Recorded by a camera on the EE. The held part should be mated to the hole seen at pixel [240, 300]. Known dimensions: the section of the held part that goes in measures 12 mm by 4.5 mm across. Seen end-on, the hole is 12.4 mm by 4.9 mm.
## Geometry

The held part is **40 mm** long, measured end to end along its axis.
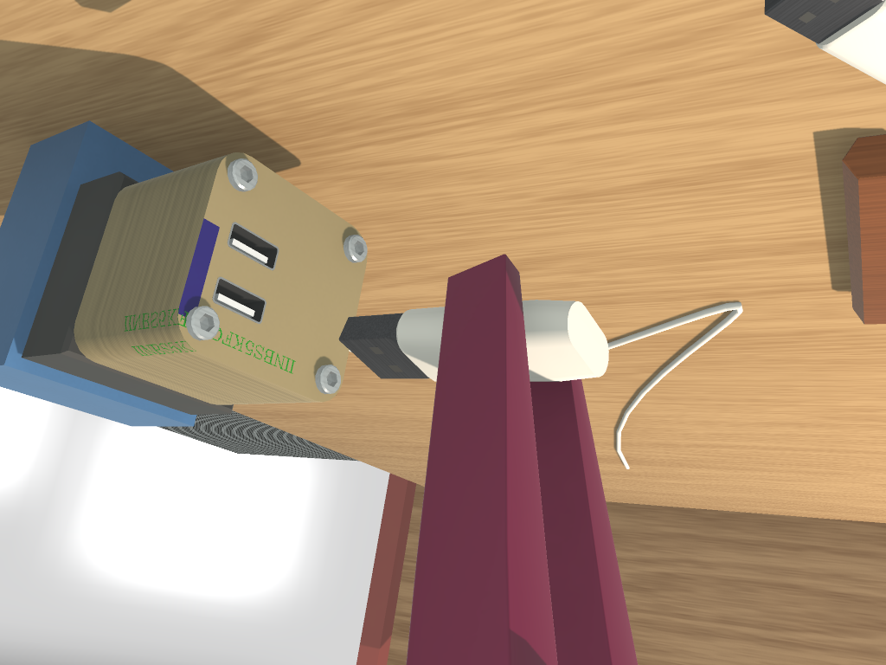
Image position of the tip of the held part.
(364, 348)
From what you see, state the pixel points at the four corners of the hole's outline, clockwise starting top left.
(219, 278), (265, 301), (259, 322), (213, 300)
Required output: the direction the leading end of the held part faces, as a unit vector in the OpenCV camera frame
[-0.80, 0.04, 0.60]
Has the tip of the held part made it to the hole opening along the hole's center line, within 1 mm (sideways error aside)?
No
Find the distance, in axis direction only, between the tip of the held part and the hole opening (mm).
42 mm
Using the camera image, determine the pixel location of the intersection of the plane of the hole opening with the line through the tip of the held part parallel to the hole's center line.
(202, 361)
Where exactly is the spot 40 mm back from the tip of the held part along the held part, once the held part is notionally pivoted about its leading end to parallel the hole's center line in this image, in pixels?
(589, 330)
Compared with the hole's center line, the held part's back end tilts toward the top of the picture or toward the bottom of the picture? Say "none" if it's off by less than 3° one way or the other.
none
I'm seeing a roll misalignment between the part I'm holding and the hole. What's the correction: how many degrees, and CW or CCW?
13.6° CCW
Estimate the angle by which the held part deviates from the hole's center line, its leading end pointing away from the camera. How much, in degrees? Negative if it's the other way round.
1.0
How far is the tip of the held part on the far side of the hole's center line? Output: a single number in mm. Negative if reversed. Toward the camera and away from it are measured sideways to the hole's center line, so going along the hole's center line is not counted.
-11
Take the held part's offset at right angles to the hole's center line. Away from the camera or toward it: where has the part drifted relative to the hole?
Toward it
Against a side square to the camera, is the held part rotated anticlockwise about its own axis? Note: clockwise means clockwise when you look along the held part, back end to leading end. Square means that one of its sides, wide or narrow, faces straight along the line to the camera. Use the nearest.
No
